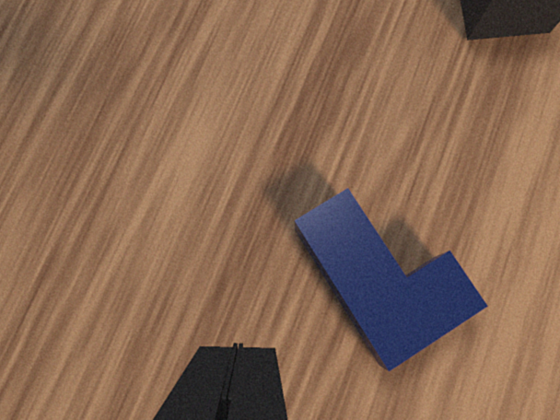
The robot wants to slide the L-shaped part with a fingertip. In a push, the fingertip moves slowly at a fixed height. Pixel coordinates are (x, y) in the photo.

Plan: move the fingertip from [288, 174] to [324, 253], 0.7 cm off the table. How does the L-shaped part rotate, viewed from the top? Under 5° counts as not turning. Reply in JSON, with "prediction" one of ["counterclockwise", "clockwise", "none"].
{"prediction": "counterclockwise"}

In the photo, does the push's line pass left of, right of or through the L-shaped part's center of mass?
Left of it

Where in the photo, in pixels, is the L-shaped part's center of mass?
[381, 281]
